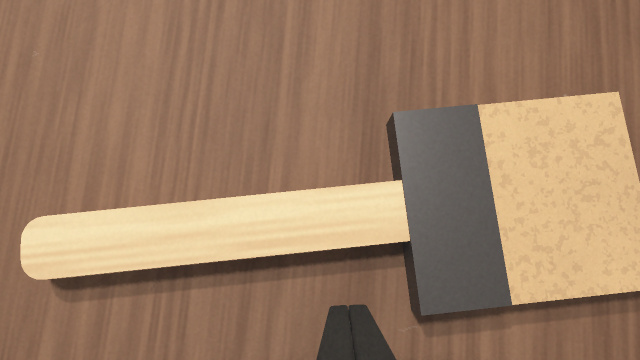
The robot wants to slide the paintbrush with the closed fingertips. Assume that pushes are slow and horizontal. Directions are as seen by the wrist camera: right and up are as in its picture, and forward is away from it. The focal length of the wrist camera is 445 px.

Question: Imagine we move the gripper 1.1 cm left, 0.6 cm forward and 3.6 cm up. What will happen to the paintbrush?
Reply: It slides, and turns clockwise by about 15° (seen from above).

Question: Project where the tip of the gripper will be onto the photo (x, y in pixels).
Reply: (309, 185)

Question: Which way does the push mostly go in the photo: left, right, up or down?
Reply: up
